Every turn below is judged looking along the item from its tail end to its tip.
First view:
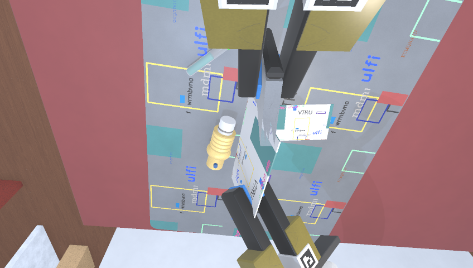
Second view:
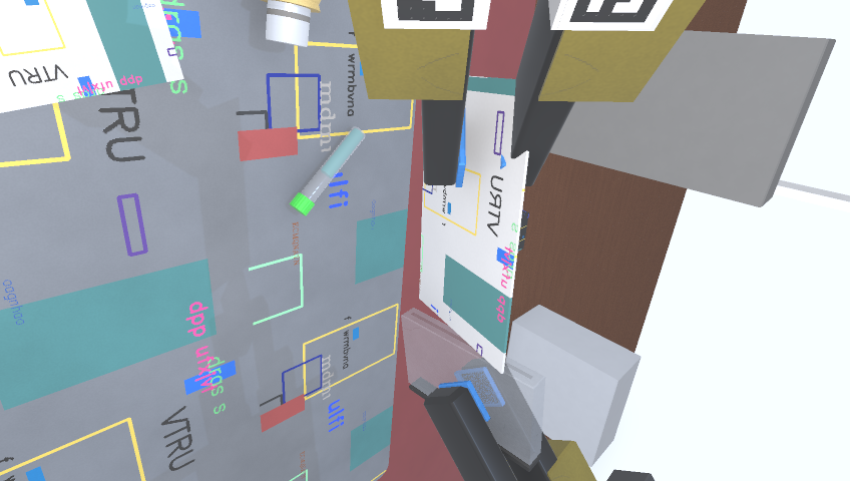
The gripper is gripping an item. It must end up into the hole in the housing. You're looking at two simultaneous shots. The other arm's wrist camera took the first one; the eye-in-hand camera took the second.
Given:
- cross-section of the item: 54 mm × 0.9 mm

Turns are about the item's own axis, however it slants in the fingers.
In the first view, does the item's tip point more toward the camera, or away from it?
toward
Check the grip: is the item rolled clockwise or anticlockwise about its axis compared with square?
anticlockwise
